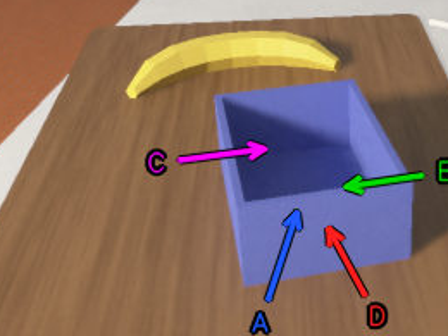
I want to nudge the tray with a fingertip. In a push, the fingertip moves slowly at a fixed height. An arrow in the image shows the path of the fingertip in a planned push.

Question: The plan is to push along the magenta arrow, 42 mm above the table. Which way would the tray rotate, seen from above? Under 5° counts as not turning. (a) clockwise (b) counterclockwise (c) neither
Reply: c
